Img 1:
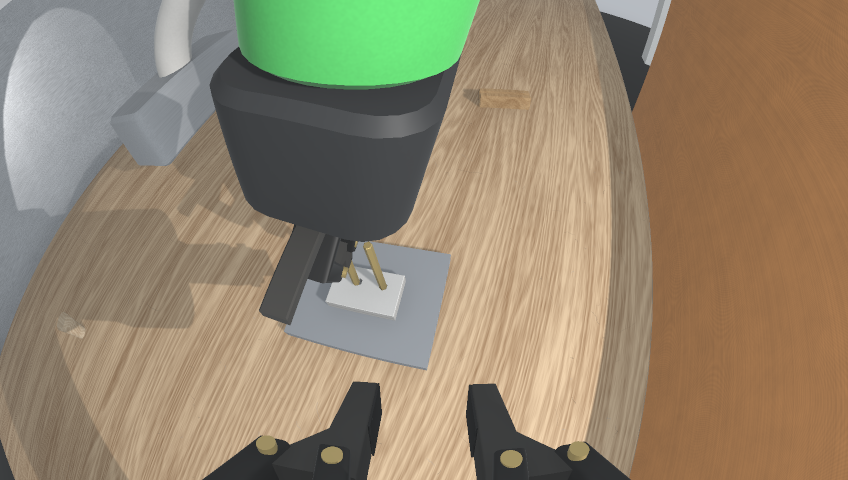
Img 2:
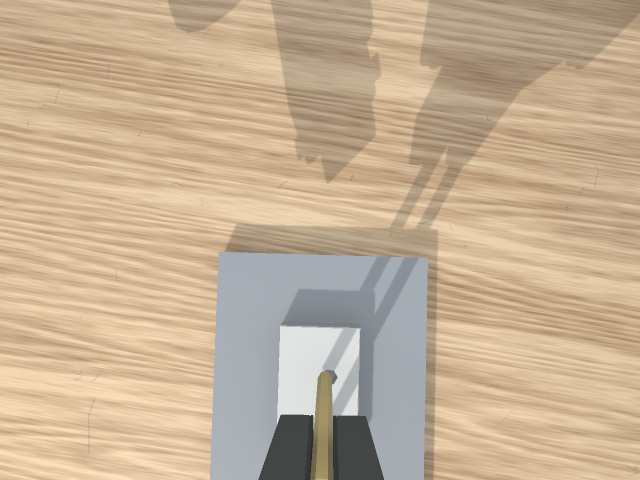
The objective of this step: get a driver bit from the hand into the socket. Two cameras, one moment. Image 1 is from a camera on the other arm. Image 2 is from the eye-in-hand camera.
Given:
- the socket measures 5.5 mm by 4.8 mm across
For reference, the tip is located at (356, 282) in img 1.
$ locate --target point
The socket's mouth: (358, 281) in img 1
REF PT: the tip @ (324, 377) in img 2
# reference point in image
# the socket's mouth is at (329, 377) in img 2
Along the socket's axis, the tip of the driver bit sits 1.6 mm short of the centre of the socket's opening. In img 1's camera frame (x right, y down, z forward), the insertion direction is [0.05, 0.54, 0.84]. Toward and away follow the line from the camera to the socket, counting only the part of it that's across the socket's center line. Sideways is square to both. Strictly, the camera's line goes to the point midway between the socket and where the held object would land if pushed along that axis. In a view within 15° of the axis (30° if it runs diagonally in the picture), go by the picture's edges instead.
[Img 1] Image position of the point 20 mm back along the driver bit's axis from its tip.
(350, 267)
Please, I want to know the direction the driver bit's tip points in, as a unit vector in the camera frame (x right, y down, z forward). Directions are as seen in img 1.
[-0.01, 0.53, 0.85]
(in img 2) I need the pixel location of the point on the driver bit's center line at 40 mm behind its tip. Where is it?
(322, 447)
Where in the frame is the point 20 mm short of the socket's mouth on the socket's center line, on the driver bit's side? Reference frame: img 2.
(329, 400)
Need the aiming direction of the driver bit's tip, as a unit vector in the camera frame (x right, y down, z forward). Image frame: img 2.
[0.02, -0.03, 1.00]
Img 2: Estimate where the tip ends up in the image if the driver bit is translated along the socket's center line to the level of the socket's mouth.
(324, 375)
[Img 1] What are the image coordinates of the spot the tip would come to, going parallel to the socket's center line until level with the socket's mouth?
(356, 283)
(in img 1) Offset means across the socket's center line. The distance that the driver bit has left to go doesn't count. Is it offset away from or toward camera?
Toward
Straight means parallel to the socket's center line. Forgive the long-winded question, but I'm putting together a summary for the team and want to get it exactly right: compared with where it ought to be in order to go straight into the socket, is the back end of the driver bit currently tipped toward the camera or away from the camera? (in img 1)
Toward
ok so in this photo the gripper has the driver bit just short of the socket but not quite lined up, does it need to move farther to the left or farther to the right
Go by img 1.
farther to the right
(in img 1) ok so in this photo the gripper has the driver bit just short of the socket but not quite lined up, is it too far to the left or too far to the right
too far to the left
